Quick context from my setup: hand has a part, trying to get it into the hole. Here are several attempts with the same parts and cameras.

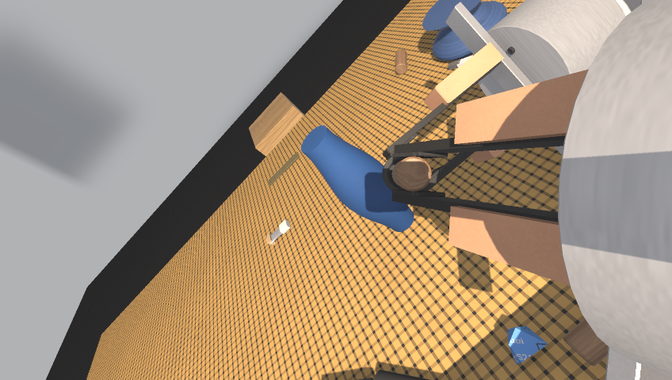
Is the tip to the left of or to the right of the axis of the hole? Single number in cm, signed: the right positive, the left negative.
0.1
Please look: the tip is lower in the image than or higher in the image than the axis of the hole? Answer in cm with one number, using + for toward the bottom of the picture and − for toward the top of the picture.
0.0
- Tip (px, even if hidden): (405, 173)
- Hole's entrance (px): (403, 173)
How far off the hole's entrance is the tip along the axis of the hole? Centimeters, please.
Can't tell exactly when looking along the axis: roughly 0 to 1.6 cm. A side view would settle it.

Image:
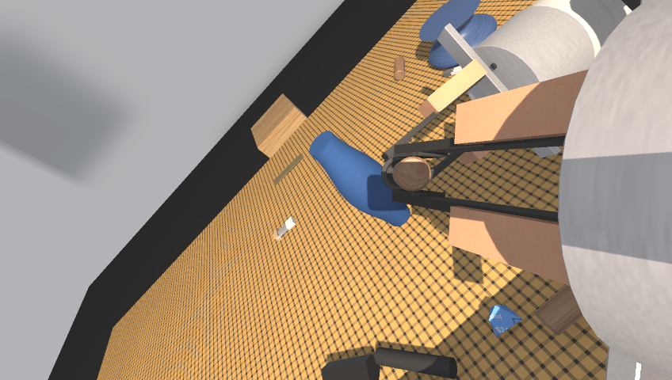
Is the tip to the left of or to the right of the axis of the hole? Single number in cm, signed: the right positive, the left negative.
0.2
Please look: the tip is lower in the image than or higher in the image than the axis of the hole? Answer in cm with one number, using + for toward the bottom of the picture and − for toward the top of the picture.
0.0
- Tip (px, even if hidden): (406, 173)
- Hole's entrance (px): (399, 173)
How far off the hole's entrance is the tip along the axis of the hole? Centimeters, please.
Can't tell exactly when looking along the axis: roughly 2.4 to 4.8 cm. A side view would settle it.

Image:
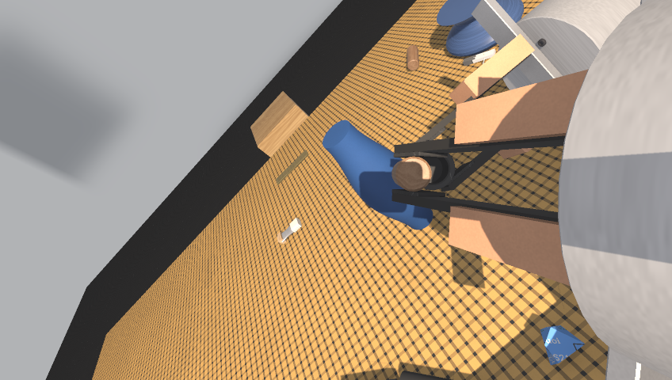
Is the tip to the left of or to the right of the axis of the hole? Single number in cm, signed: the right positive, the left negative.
-1.7
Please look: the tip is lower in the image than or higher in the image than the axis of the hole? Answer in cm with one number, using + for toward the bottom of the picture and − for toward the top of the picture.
0.3
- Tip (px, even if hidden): (405, 173)
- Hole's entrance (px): (432, 168)
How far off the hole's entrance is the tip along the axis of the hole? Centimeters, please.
Can't tell exactly when looking along the axis: roughly 0 to 1.3 cm. A side view would settle it.

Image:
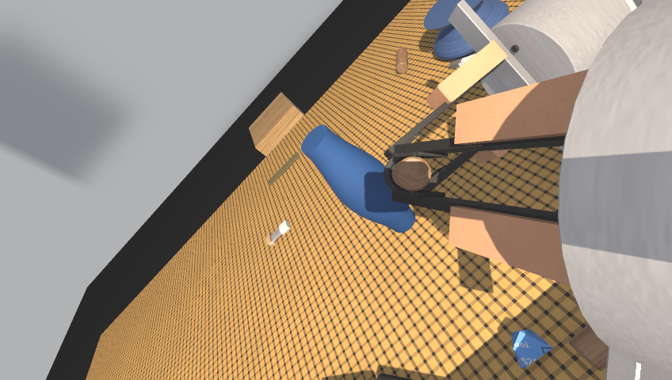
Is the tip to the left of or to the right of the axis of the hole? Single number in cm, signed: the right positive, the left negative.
0.0
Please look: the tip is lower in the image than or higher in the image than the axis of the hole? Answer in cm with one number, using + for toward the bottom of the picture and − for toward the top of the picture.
0.0
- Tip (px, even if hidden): (405, 173)
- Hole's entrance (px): (405, 173)
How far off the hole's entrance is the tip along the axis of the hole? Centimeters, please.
Can't tell exactly when looking along the axis: roughly 0 to 1.3 cm. A side view would settle it.

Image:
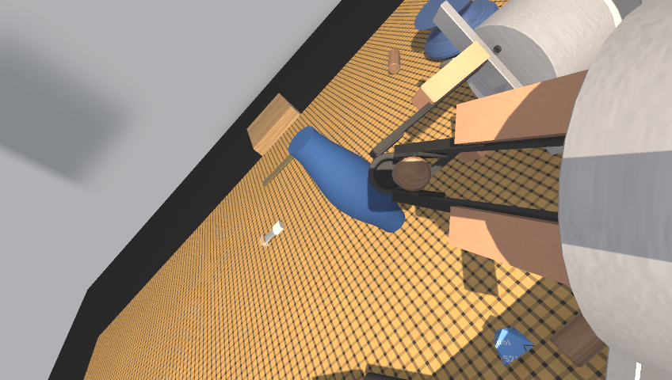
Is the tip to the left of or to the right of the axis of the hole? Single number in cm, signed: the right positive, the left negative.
1.0
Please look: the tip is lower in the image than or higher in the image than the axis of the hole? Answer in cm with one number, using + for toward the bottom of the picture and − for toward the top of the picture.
0.0
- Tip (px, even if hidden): (405, 173)
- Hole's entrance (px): (389, 173)
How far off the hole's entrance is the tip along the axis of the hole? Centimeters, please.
Can't tell exactly when looking along the axis: roughly 0 to 1.3 cm. A side view would settle it.

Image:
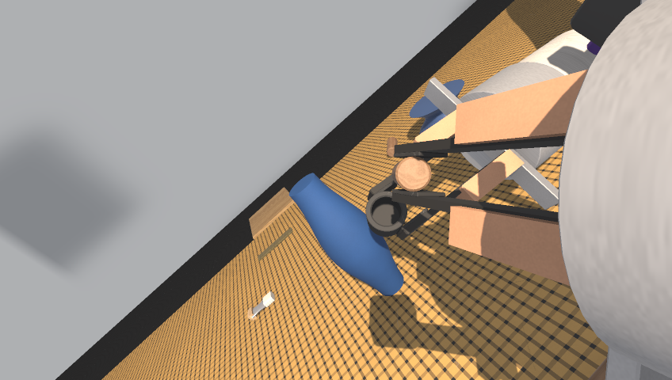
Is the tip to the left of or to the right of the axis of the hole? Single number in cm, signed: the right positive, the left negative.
0.7
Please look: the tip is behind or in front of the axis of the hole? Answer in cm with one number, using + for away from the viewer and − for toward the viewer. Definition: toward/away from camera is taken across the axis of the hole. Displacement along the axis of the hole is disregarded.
2.3
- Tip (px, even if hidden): (405, 173)
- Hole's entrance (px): (386, 210)
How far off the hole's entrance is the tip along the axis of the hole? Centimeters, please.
Can't tell exactly when looking along the axis: roughly 0.1 to 2.2 cm. A side view would settle it.

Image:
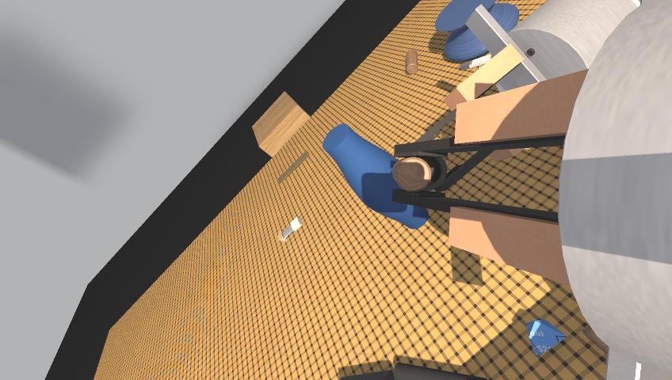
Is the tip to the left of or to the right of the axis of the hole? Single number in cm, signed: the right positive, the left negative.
-1.4
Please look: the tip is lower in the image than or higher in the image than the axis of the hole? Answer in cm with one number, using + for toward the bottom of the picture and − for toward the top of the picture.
0.1
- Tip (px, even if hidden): (406, 171)
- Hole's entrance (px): (426, 170)
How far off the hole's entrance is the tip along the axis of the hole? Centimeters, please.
Can't tell exactly when looking along the axis: roughly 0.3 to 2.5 cm. A side view would settle it.

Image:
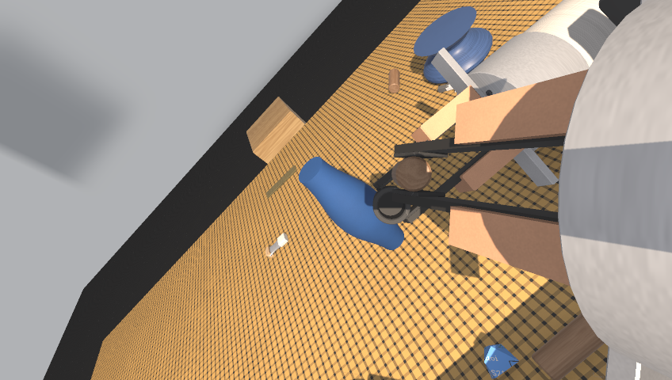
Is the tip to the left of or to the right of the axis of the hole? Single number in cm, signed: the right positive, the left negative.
0.7
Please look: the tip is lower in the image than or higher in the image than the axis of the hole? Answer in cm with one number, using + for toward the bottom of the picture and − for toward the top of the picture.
-2.3
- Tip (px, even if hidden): (405, 173)
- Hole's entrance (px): (391, 205)
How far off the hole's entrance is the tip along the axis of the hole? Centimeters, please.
Can't tell exactly when looking along the axis: roughly 1.3 to 3.6 cm. A side view would settle it.
